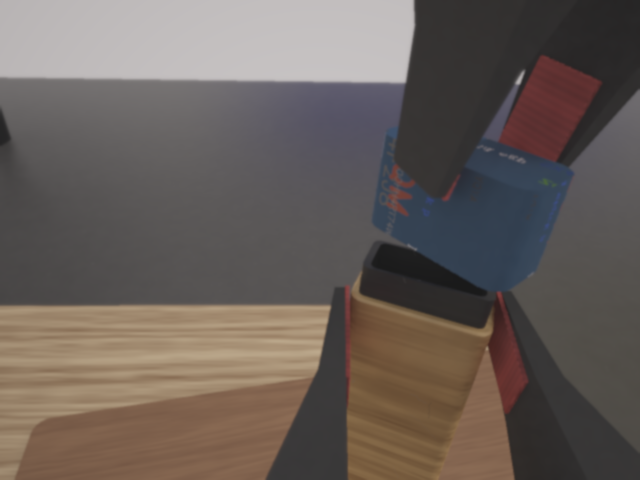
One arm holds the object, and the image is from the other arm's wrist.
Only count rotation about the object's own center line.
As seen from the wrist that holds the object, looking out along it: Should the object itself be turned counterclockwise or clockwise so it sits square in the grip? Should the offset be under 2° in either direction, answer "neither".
Clockwise

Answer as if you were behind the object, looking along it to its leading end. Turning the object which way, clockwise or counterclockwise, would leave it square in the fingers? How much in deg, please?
Clockwise, 15°

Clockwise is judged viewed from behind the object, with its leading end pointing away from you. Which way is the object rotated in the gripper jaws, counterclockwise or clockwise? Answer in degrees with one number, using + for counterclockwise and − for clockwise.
+15
